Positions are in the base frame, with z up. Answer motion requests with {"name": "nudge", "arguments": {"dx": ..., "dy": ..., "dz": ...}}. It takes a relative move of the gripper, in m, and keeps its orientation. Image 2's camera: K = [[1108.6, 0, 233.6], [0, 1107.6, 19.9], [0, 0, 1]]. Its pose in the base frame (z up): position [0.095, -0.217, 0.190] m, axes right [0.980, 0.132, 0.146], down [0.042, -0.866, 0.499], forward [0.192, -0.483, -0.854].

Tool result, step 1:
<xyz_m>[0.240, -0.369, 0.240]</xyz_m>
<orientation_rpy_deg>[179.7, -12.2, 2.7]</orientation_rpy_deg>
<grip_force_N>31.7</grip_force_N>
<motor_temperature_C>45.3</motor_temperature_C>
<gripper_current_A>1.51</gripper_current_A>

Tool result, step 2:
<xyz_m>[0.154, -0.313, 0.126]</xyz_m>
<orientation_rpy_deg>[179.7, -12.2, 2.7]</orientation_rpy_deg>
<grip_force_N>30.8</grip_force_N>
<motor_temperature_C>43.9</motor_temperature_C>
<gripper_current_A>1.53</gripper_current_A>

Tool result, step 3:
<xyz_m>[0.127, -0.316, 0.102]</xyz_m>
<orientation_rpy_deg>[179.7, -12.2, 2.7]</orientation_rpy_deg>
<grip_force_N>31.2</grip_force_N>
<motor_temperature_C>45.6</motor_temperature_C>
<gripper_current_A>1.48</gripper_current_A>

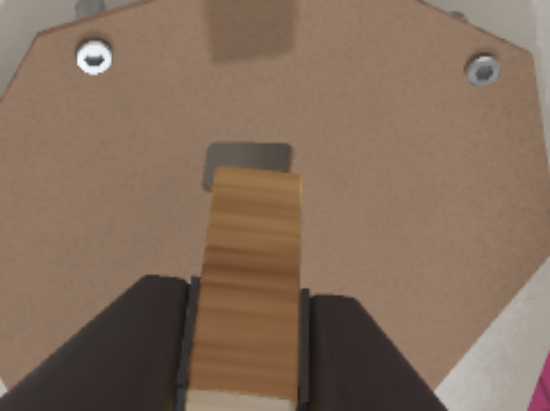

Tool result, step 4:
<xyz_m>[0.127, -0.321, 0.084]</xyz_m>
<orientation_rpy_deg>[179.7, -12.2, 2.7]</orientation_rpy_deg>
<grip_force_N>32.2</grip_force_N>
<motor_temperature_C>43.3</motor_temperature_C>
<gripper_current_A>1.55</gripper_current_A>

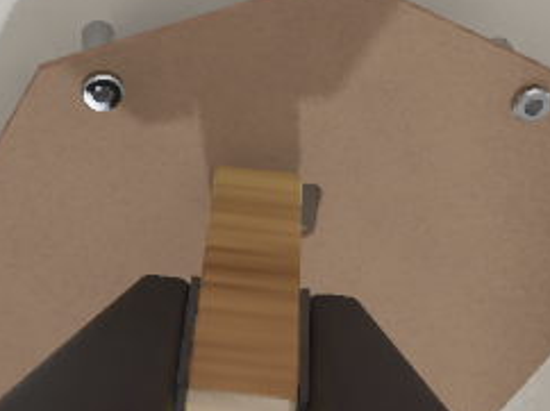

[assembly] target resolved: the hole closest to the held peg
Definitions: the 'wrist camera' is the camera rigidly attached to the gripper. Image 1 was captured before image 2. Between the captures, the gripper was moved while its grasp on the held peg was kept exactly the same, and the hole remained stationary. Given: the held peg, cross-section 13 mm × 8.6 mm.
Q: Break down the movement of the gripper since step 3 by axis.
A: [0.000, -0.005, -0.018]

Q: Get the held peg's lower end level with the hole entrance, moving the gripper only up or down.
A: {"name": "nudge", "arguments": {"dx": 0.000, "dy": 0.000, "dz": -0.001}}

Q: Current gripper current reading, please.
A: 1.55 A
